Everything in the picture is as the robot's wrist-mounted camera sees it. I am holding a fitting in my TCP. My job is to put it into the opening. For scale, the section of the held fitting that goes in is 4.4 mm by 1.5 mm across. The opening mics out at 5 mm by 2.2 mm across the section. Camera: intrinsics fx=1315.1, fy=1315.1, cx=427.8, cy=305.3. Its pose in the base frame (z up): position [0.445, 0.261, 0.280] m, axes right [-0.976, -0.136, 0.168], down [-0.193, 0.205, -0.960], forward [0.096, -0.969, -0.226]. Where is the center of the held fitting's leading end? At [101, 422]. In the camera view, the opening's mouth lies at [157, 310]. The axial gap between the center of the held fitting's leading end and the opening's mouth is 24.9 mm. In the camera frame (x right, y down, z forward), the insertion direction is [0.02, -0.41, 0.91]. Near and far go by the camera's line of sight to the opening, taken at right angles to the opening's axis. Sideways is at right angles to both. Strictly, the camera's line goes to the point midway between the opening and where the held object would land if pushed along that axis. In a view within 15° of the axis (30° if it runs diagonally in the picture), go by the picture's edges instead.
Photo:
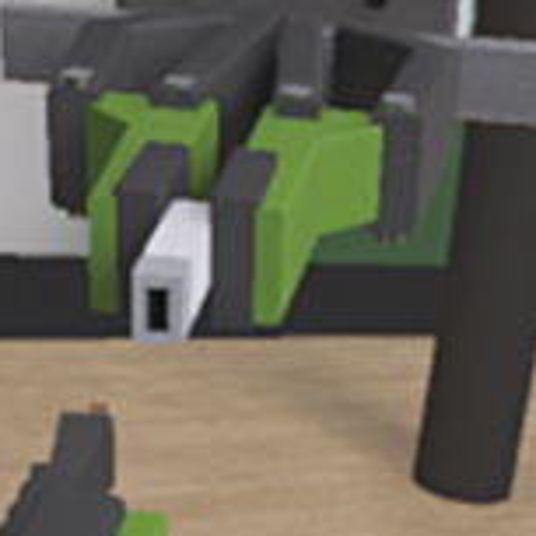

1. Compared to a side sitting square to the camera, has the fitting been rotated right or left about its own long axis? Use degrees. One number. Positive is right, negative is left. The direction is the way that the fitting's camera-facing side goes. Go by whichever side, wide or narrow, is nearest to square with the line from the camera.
-24
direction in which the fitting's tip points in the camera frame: [0.02, -0.41, 0.91]
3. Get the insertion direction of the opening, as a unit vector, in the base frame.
[0.15, -0.97, 0.19]
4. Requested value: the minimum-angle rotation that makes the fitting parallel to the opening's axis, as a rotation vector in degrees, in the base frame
[0, 0, 0]
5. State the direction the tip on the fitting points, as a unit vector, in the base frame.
[0.15, -0.97, 0.19]
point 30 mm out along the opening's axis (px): [87, 450]
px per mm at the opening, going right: 9.3
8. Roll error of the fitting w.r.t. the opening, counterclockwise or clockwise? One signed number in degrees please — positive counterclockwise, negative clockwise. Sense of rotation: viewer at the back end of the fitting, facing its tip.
0
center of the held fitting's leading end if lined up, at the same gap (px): [101, 421]
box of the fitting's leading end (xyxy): [92, 400, 110, 443]
